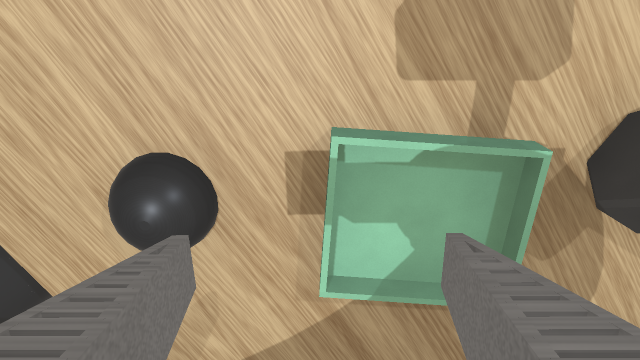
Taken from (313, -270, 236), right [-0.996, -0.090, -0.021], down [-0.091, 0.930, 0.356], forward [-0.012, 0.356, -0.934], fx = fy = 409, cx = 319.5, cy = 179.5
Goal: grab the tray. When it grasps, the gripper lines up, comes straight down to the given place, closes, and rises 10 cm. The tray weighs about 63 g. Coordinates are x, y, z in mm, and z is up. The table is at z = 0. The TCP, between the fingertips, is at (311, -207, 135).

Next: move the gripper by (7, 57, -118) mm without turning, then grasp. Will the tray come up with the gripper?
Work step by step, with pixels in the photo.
Open fingertips: (243, 234) and (362, 234)
Their height above the table: 17 mm
Way in: clear.
The fingers overlap it by 5 mm from their tips.
Width at the pads: 4 mm
Once gripped, the pads press on it head-on.
Weight: about 63 g
Center of mass: (421, 218), 59 mm horizontally from the middle of where it's gripped
The pads can hold that.
Answer: Yes
